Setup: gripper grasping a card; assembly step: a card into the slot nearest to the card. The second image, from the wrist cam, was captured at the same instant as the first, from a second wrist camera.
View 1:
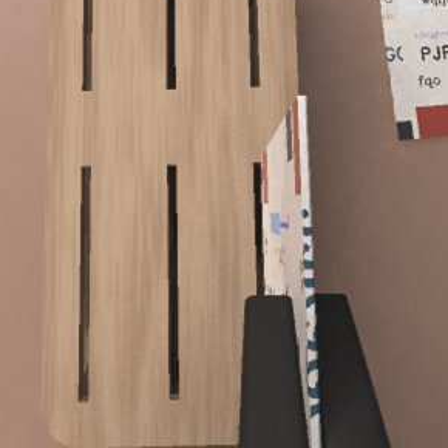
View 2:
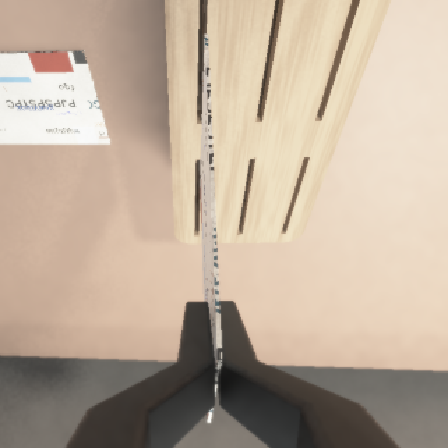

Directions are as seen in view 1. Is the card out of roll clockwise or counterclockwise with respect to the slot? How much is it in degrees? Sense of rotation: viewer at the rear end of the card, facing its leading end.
0°
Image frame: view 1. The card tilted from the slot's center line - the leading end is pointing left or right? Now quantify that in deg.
0°
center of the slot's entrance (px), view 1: (261, 276)
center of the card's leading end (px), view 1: (266, 285)
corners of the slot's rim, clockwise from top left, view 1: (252, 162), (262, 162), (269, 397), (259, 398)
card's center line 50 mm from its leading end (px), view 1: (285, 318)
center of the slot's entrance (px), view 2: (201, 57)
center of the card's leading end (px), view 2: (203, 116)
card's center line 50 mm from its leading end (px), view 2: (208, 263)
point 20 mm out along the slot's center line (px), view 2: (203, 106)
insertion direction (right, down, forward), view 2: [-0.01, -0.93, 0.37]
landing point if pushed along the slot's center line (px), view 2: (201, 57)
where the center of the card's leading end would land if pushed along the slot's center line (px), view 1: (261, 276)
